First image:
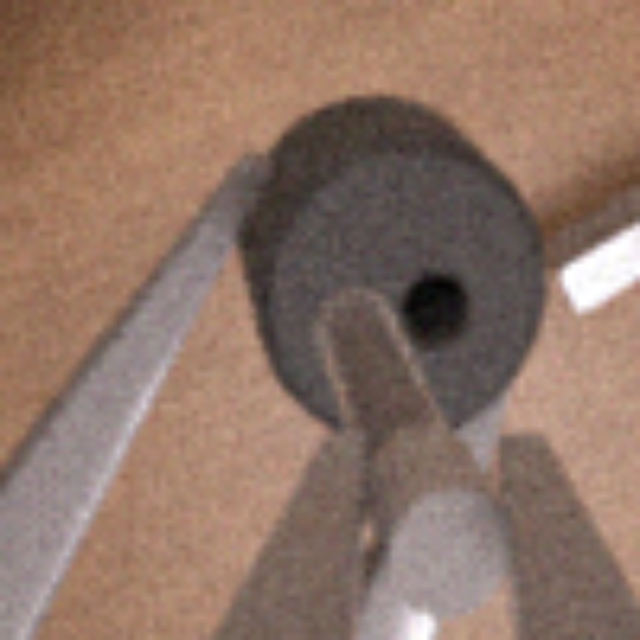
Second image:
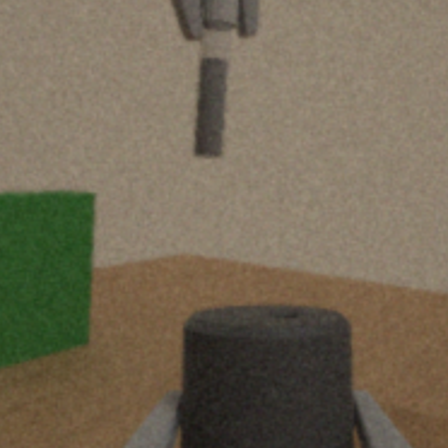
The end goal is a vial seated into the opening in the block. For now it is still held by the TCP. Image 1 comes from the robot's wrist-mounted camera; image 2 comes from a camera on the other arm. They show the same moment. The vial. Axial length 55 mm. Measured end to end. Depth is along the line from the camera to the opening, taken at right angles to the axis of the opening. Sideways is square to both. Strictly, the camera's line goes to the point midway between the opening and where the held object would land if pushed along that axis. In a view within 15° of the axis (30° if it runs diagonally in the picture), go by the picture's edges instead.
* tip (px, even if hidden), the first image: [352, 322]
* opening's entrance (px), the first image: [436, 309]
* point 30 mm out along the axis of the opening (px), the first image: [477, 376]
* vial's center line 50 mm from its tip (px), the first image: [437, 524]
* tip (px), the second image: [207, 157]
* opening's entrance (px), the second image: [286, 314]
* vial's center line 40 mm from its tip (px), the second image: [216, 31]
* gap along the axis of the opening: 45.7 mm
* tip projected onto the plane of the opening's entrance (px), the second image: [204, 312]
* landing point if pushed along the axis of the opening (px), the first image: [311, 229]

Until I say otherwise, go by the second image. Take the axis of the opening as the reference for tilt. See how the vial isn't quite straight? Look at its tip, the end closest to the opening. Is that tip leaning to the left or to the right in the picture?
Left

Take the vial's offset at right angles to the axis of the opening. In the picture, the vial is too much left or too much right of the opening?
Too much left

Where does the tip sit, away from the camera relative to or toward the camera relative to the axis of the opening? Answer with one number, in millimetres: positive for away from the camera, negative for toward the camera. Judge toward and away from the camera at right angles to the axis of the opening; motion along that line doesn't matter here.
4.1

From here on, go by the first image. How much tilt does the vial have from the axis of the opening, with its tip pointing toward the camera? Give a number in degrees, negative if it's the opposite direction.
5

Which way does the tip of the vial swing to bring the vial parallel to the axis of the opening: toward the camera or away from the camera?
away
